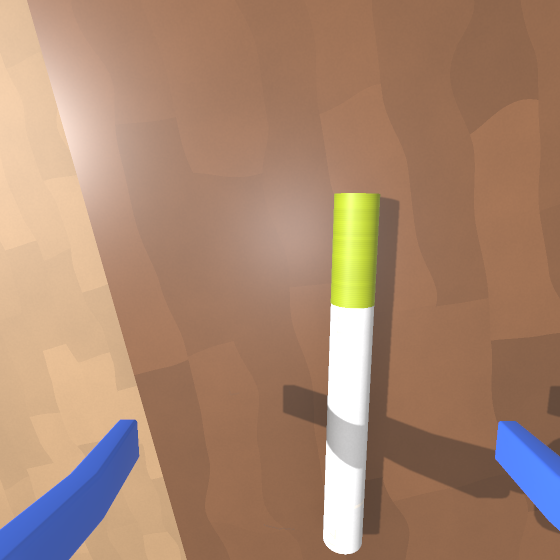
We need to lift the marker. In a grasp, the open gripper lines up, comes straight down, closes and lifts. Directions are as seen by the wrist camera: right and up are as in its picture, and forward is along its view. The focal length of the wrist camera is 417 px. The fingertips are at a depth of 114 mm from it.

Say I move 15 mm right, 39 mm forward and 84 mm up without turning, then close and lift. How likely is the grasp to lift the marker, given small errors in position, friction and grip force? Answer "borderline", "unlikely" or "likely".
unlikely
